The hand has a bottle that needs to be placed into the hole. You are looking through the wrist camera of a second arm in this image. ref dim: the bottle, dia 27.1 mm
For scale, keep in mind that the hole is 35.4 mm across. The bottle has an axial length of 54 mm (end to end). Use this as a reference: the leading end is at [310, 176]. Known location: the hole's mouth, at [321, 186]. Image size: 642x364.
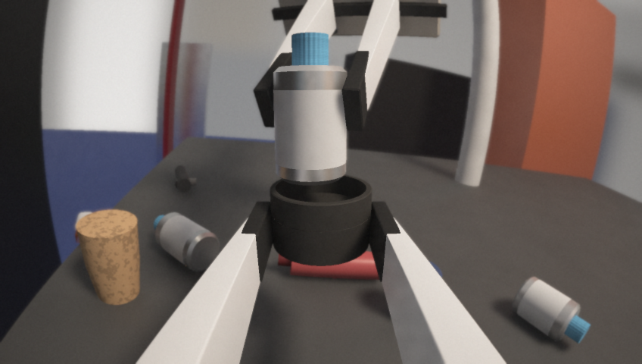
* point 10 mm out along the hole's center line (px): [321, 161]
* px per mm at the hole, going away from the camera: 0.8
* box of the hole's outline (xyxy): [275, 173, 366, 202]
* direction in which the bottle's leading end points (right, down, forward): [0.00, 0.95, 0.30]
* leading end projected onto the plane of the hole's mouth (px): [311, 185]
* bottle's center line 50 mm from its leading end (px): [310, 45]

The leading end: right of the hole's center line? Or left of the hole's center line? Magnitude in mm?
left, 3.9 mm
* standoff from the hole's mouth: 3.6 mm
